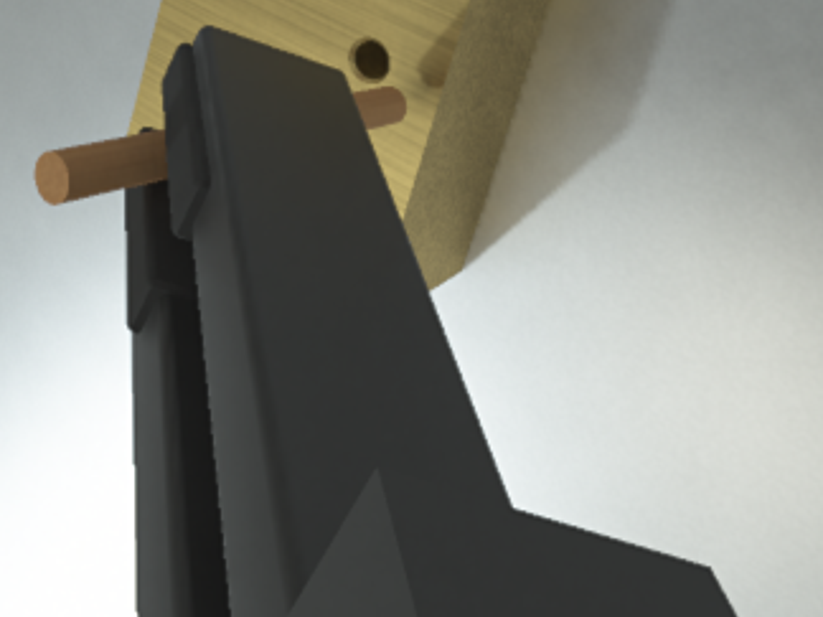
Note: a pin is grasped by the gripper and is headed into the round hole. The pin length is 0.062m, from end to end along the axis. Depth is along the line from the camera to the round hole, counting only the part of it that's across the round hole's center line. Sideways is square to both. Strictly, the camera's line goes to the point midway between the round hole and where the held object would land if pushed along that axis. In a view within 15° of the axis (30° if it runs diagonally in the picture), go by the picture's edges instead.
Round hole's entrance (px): (369, 60)
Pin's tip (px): (390, 104)
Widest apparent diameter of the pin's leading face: 39 px
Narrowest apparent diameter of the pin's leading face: 32 px
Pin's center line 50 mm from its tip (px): (135, 159)
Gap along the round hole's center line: 5.0 mm
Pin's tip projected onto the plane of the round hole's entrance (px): (407, 99)
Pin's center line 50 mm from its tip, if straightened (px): (157, 180)

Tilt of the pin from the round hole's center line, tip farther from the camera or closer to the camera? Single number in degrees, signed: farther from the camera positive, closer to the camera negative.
-3

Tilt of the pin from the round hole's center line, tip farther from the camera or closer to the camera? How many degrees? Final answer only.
Closer, 3°

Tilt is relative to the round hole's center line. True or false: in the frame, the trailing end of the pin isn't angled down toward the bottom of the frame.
True

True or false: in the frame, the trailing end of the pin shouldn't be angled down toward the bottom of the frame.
False

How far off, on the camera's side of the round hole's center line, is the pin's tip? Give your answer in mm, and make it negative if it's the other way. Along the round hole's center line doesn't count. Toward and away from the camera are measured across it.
3.9

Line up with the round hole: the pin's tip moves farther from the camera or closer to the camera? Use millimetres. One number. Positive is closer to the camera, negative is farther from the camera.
-3.9

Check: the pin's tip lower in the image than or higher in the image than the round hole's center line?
Lower
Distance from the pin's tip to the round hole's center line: 7.7 mm
